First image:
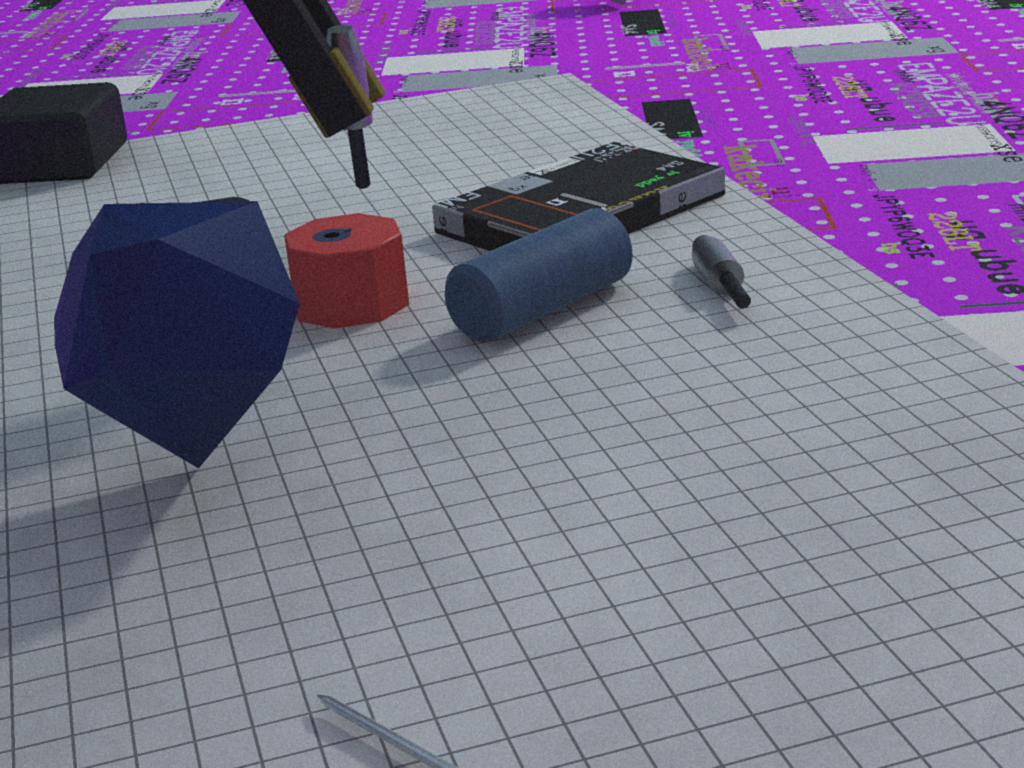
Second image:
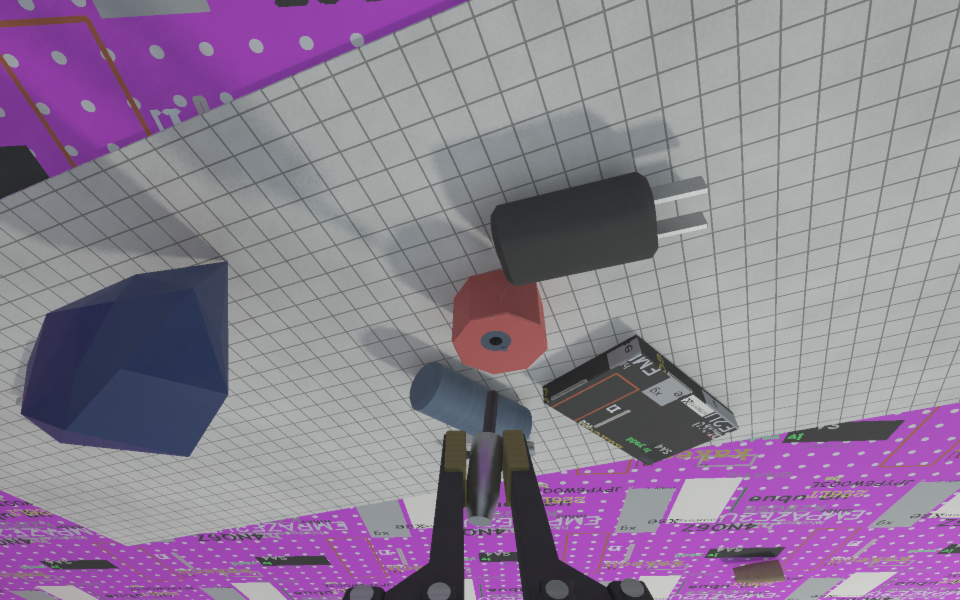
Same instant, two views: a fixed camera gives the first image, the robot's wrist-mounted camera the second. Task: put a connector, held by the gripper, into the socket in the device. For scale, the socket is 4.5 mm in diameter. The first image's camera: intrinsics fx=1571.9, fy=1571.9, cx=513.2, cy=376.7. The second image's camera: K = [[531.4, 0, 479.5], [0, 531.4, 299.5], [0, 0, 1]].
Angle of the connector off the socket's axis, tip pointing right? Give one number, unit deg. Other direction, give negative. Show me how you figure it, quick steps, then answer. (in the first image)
Tip at (363, 186)
30 mm back along its center line: (347, 78)
If it were straight, that would be at (350, 75)
The difference has a component of 3.3 px left
At about 3.92 px/mm, that's 3.3 / 3.92 = 0.8 mm
Its rear end leans asin(0.8 / 30) = 2° that way, so its tip points right
Answer: 2
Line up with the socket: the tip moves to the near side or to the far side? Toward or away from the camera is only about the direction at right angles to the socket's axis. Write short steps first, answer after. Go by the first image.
The first image: tip at (363, 186), socket at (331, 235)
The second image: tip at (492, 392), socket at (495, 341)
Let g be the gap along the axis, d the offset away from the first image's camera, and s the offset to the right in the first image
s ≈ 10.0 mm
In the first image it looks 11.7 mm out along the axis: 0.94 g + 0.33 d = 11.7
In the second image it looks -1.4 mm across the axis (right is positive): 0.99 d + 0.16 s = -1.4
Solving: g = 13.5 mm, d = -3.0 mm
Answer: Far side
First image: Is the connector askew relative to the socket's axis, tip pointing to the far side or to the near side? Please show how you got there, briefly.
If it were straight, the connector would be seen about 72° from end-on
It's seen about 67° from end-on
Its rear end leans 72 - 67 = 5° to the near side, so its tip points to the far side
Answer: Far side
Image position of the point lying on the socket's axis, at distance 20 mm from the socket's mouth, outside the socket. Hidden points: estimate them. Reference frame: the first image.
(322, 163)
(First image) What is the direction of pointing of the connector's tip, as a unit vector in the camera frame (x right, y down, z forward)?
[0.09, 0.86, 0.51]
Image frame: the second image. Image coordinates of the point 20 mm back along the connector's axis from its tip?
(487, 446)
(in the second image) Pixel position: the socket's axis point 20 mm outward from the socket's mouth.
(497, 390)
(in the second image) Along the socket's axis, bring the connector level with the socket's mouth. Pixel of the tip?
(492, 360)
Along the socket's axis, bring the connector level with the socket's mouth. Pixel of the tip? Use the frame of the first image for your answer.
(369, 234)
